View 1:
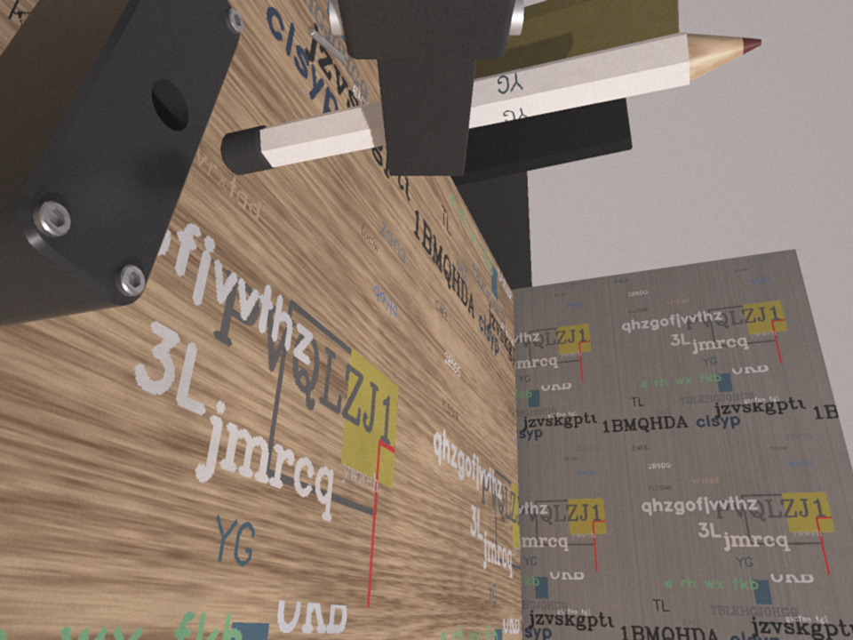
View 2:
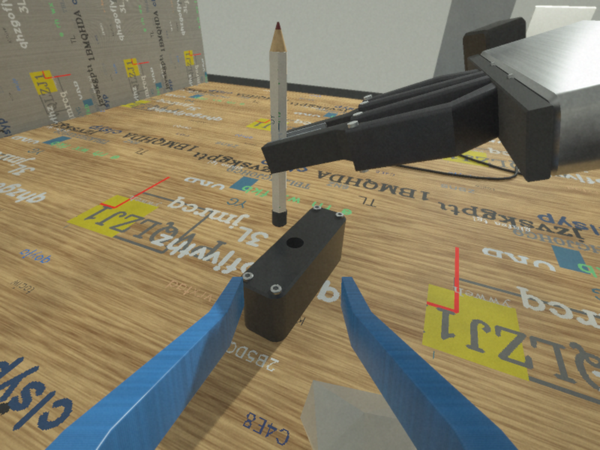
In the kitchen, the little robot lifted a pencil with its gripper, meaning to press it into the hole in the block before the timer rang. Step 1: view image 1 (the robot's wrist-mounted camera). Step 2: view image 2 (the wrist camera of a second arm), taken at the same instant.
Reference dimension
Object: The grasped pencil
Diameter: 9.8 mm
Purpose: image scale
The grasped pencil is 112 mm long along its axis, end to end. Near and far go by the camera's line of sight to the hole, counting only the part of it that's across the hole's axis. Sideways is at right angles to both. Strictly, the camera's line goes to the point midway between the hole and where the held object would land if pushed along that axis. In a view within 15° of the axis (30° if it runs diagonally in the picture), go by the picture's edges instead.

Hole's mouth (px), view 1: (170, 105)
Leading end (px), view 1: (231, 154)
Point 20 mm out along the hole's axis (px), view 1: (244, 83)
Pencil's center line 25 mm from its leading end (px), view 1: (324, 135)
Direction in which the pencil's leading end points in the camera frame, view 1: [-0.94, 0.09, 0.34]
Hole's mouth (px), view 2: (294, 242)
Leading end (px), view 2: (279, 223)
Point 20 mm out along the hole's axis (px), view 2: (295, 216)
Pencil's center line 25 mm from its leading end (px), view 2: (279, 189)
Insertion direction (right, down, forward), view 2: [-0.02, 0.82, 0.57]
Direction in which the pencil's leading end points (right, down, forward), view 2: [-0.03, 0.84, 0.54]
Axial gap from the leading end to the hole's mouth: 7 mm
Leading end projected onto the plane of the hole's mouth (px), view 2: (279, 233)
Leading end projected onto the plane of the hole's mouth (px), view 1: (205, 161)
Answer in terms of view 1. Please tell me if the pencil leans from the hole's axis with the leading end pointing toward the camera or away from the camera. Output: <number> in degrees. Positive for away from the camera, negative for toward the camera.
+1.3
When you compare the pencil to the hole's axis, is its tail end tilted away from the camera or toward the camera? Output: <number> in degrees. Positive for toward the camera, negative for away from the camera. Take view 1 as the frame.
+1.3
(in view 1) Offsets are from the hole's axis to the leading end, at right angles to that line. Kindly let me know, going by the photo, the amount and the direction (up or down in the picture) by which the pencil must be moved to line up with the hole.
Up, 14 mm
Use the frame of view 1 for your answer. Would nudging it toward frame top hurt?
No
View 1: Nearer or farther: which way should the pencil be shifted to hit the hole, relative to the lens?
Nearer
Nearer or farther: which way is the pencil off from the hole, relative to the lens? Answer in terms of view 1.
Farther
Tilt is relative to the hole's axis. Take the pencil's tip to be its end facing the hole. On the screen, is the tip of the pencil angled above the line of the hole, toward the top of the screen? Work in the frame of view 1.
Yes
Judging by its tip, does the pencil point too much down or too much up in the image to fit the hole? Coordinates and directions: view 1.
up
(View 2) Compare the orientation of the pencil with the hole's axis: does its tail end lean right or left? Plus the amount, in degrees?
Right, 0.4°
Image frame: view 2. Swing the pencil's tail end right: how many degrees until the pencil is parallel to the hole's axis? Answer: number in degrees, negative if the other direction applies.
-0.4
